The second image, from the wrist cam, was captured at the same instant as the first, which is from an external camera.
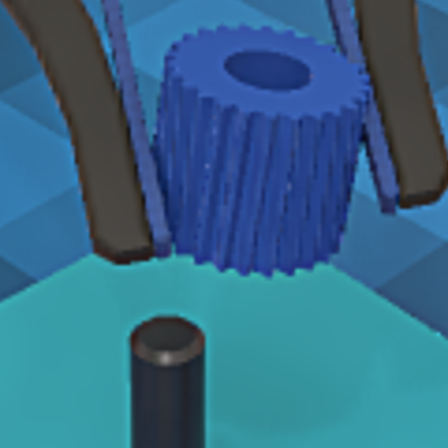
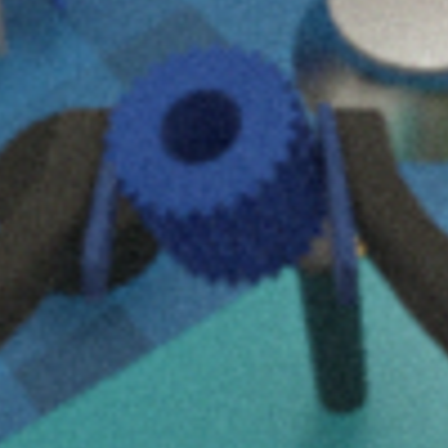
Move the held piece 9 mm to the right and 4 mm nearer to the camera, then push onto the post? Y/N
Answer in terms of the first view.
No. That move goes the wrong way. Tilt the held piece's top 7.5° to the left and 7.1° nearer to the camera, pivoting on its lower end. Shift the held piece 9 mm to the left and 4 mm nearer to the camera. Then push it straight on.
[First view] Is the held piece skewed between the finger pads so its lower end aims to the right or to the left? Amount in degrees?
left, 15.7°
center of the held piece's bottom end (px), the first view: (243, 224)
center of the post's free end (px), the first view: (167, 333)
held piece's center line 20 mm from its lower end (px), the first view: (268, 72)
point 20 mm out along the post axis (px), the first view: (166, 197)
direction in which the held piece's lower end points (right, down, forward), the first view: [-0.15, 0.88, 0.45]
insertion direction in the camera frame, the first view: [-0.02, 0.83, 0.56]
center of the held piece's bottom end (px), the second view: (245, 205)
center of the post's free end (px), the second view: (324, 242)
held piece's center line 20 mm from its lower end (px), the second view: (200, 127)
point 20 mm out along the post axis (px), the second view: (313, 159)
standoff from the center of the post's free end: 14 mm
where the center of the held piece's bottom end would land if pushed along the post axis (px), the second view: (257, 259)
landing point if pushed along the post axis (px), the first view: (241, 315)
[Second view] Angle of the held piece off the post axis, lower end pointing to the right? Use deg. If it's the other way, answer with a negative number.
9.1
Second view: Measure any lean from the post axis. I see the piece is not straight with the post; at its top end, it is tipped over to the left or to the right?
It is tipped to the left.
